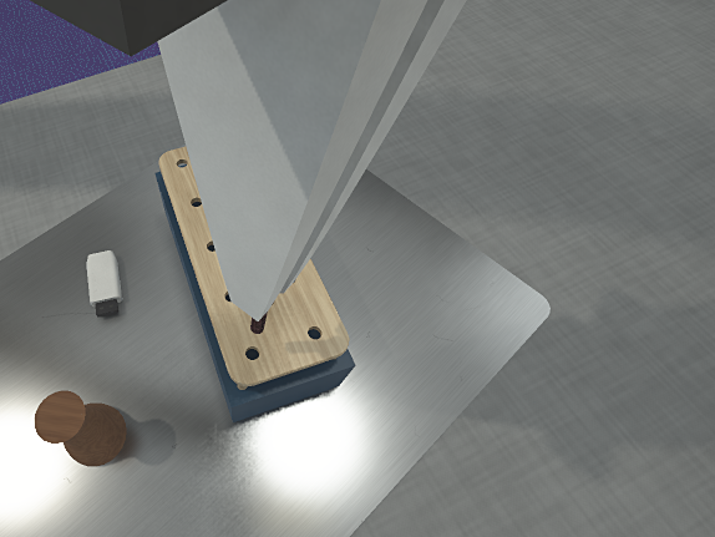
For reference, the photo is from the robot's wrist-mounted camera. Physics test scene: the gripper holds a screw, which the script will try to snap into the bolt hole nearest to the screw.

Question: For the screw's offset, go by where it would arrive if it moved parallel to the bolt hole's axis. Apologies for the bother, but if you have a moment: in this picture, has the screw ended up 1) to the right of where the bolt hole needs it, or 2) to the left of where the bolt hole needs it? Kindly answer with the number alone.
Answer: 1
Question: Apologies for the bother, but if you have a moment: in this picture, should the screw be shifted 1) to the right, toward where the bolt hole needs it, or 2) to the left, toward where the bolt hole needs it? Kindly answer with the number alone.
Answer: 2
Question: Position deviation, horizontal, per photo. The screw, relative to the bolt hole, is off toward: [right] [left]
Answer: Right
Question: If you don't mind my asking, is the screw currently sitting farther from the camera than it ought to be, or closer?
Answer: farther
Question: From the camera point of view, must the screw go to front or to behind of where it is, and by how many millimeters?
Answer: To front, 4 mm
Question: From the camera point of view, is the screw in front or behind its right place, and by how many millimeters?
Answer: Behind, 4 mm
